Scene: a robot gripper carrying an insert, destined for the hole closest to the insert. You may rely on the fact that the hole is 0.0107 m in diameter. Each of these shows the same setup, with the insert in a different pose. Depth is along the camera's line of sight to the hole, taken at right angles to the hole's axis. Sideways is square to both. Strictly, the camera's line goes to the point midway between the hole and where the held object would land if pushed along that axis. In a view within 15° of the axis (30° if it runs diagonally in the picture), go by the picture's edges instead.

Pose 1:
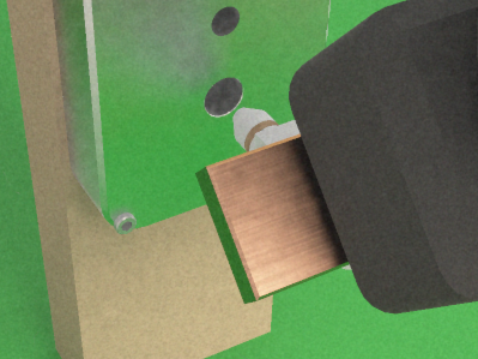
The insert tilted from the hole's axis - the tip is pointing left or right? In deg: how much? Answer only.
0°
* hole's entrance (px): (224, 97)
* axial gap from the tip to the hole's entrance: 8.9 mm

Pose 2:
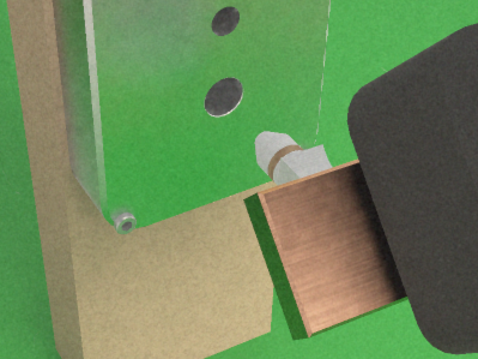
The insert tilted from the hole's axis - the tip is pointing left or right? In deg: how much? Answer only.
0°
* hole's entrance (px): (224, 97)
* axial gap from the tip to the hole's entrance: 21.1 mm

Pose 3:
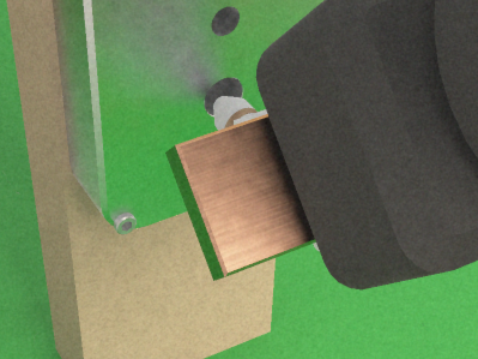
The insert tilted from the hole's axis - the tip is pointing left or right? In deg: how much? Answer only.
0°
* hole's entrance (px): (224, 97)
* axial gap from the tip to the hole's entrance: 2.9 mm

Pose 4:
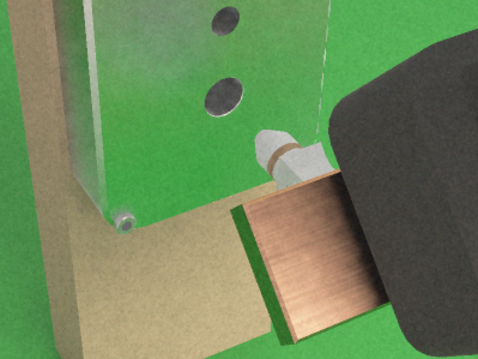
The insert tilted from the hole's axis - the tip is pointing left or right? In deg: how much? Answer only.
0°
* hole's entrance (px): (224, 97)
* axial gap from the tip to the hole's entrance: 18.5 mm

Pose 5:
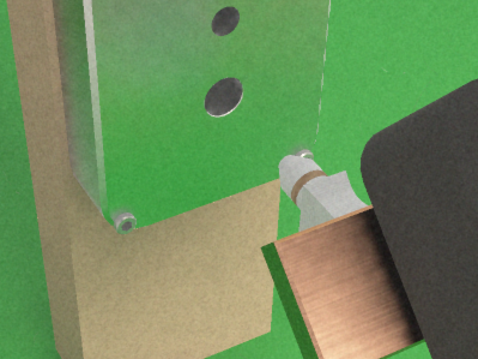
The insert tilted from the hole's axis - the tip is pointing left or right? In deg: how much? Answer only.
right, 1°
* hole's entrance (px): (224, 97)
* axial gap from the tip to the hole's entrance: 25.9 mm

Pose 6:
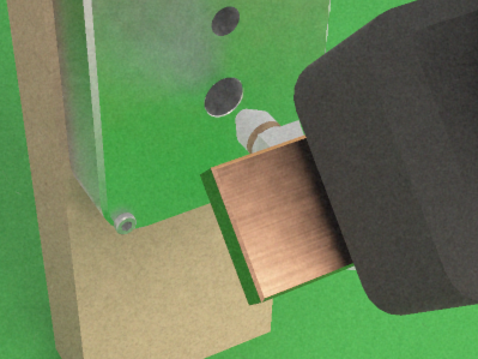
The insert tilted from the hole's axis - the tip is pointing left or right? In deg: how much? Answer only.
0°
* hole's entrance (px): (224, 97)
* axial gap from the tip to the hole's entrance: 9.4 mm

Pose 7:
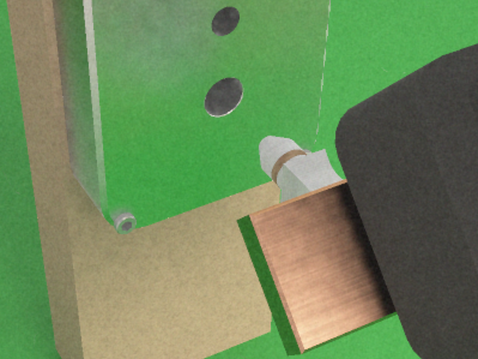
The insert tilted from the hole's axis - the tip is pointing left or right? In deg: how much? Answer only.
0°
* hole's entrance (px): (224, 97)
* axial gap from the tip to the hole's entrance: 19.6 mm

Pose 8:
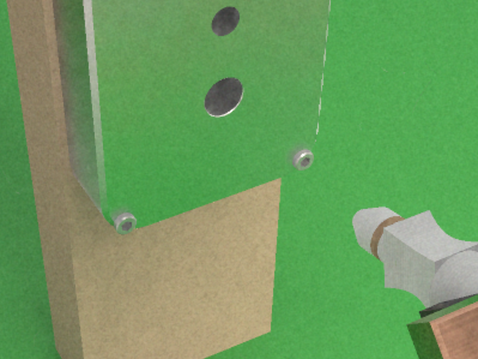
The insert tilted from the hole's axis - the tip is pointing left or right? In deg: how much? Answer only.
left, 8°
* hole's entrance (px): (224, 97)
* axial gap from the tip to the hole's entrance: 56.6 mm
